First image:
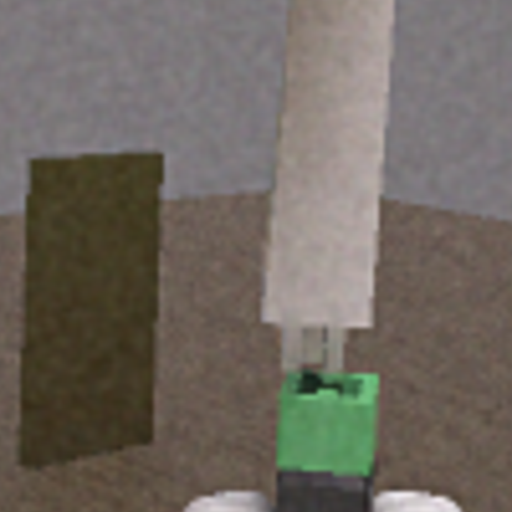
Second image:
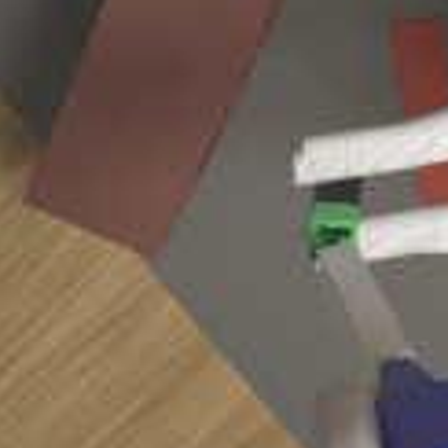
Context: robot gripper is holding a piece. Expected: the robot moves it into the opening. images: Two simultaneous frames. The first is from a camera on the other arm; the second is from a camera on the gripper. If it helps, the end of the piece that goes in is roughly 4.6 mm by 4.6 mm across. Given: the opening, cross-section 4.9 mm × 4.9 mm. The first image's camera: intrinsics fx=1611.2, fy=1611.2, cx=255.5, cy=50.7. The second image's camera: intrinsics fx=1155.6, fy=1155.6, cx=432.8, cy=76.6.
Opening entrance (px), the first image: [330, 385]
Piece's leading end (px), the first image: [309, 356]
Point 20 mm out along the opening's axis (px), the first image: [339, 135]
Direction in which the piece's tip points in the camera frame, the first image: [-0.06, 0.92, 0.38]
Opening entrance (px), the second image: [333, 241]
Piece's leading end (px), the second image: [332, 258]
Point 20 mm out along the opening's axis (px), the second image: [326, 310]
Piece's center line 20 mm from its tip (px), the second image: [365, 320]
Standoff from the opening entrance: 2.2 mm
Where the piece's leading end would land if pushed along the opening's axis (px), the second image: [333, 251]
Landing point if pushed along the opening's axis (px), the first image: [308, 384]

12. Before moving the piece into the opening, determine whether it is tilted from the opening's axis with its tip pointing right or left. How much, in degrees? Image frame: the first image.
Left, 3°

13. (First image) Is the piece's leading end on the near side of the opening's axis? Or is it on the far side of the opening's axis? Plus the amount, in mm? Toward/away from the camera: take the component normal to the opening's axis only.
0.0 mm

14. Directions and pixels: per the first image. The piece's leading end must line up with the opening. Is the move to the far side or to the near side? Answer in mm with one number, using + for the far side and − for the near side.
0.0

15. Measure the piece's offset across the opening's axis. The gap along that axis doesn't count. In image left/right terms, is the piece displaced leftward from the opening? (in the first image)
Yes

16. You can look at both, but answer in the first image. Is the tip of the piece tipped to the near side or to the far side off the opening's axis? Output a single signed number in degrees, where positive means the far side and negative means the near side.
+16

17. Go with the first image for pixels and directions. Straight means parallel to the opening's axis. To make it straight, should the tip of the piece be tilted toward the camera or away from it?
The tip should be tilted 16° toward the camera.

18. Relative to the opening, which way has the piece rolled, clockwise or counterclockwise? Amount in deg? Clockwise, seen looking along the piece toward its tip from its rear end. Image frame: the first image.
Can't tell exactly from this view: probably between 3° counterclockwise and 31° counterclockwise. A closer look or another angle would help.

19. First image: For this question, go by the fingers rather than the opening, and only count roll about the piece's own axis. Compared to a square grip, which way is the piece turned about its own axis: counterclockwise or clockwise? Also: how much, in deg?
Can't tell exactly from this view: somewhere between 10° clockwise and 19° counterclockwise. I'd look again from closer, or from another side.

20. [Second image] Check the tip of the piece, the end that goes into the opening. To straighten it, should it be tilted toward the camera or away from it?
Toward the camera

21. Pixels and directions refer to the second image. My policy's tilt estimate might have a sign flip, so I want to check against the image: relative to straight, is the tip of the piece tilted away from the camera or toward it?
The tip is tilted away from the camera.
